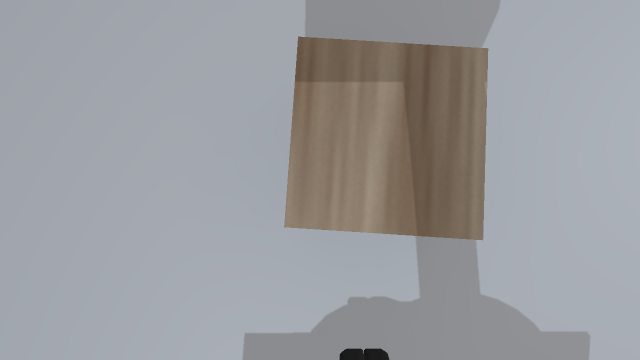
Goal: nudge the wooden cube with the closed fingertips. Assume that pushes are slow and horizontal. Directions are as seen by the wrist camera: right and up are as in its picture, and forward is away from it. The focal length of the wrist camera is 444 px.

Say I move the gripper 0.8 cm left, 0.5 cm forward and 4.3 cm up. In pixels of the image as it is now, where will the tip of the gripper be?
(329, 172)

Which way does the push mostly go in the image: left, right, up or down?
up

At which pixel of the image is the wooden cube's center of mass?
(376, 152)

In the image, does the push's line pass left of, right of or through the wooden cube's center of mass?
Left of it

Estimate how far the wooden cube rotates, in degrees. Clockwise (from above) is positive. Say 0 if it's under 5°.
18
